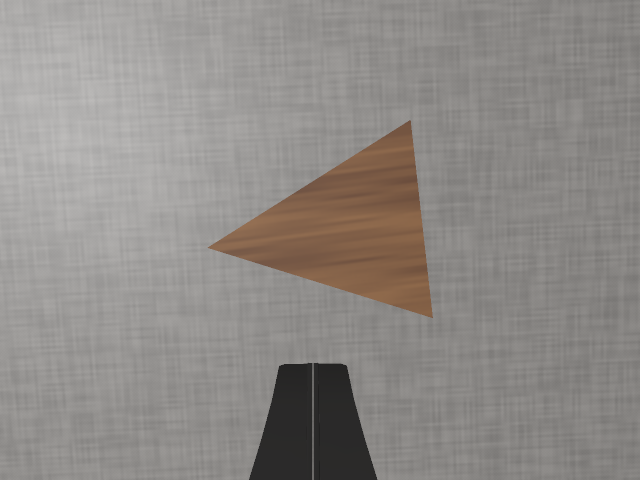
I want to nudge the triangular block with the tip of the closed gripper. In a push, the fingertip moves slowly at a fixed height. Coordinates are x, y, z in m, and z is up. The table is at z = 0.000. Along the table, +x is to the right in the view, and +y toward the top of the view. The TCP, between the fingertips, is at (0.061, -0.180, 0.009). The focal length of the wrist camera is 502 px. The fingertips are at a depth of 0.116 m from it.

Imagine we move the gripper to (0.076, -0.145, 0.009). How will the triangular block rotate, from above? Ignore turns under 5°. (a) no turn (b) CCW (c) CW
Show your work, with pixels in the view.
The push goes from (313, 369) to (376, 217).
In the view, it goes mostly up.
The center of mass is at (345, 226).
The push's line passes right of the center of mass.
Pushing up, right of the center of mass, turns it counterclockwise.
Answer: b

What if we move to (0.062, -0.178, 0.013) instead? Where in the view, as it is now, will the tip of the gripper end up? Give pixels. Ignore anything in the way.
(315, 364)

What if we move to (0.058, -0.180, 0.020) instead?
(298, 386)

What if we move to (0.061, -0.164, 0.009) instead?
(312, 299)
